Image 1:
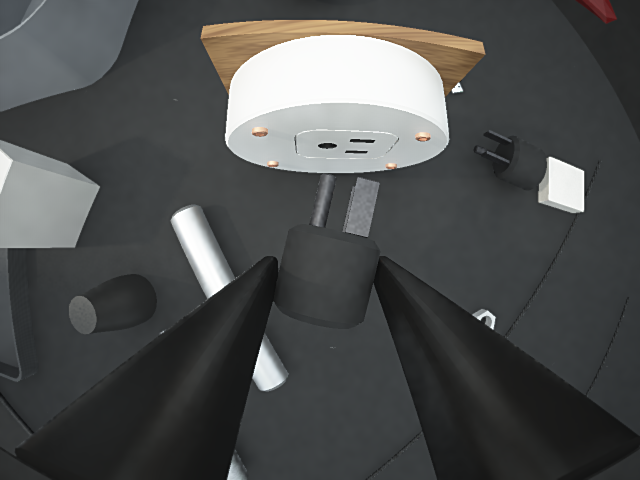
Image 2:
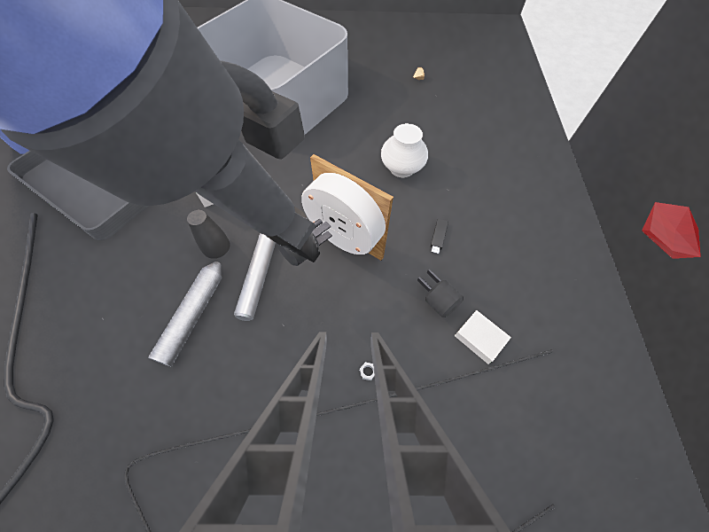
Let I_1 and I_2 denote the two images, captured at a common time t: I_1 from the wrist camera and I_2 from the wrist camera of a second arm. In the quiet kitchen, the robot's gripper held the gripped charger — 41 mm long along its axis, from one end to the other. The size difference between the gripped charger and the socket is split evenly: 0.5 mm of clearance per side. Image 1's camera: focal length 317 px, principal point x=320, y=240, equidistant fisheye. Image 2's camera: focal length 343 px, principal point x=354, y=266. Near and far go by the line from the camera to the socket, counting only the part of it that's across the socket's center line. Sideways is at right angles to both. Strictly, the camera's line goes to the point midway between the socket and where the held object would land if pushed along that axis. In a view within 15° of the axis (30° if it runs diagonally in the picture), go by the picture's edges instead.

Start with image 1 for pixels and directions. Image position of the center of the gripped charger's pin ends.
x=348, y=179
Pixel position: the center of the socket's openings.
x=344, y=146
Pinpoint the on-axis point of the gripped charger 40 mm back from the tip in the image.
x=317, y=312
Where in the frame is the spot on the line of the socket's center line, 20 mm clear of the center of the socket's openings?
x=345, y=203
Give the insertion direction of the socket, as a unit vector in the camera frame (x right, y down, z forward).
[0.00, -1.00, 0.02]
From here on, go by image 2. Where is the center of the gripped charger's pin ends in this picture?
x=325, y=225
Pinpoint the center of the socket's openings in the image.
x=337, y=222
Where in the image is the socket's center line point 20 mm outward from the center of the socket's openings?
x=323, y=238
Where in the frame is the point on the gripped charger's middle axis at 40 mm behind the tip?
x=286, y=252
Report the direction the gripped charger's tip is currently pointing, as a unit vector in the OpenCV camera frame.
[0.75, -0.58, 0.32]
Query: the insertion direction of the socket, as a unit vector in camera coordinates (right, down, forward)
[0.58, -0.72, 0.39]
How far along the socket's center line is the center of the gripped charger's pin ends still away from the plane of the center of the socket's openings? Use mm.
15 mm
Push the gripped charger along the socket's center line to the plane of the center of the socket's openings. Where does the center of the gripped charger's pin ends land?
x=336, y=213
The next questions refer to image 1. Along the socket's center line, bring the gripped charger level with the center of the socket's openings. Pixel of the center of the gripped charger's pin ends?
x=347, y=133
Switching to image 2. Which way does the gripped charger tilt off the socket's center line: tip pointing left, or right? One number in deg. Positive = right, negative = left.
12
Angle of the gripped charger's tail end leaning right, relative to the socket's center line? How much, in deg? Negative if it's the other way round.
-12
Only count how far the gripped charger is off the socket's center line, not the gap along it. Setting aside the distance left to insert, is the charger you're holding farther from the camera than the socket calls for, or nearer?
Nearer
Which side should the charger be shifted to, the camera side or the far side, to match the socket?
The far side, 12 mm.
